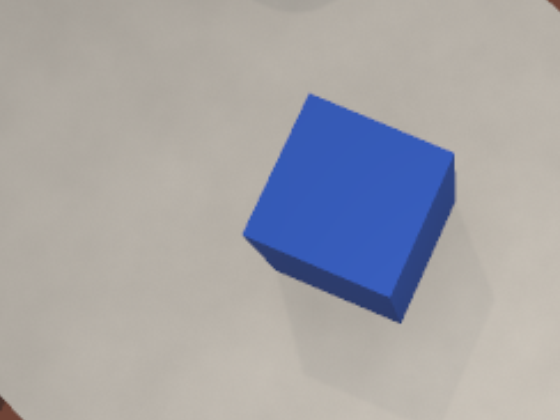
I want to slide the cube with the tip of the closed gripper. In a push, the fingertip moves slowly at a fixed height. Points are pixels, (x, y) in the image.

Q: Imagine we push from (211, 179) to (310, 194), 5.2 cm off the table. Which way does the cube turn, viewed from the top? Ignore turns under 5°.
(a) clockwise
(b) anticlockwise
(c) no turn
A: c
